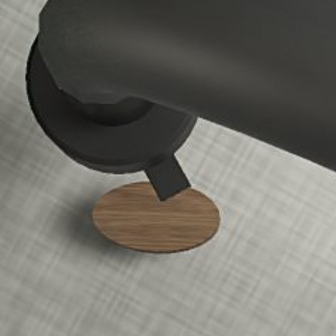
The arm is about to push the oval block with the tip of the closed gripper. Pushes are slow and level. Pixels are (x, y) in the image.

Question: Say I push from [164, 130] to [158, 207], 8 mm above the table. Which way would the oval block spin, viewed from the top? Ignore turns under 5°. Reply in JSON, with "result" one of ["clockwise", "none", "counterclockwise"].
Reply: {"result": "none"}

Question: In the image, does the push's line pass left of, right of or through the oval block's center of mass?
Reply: Through it

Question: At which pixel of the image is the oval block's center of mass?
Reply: [157, 218]

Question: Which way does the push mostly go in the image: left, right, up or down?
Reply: down
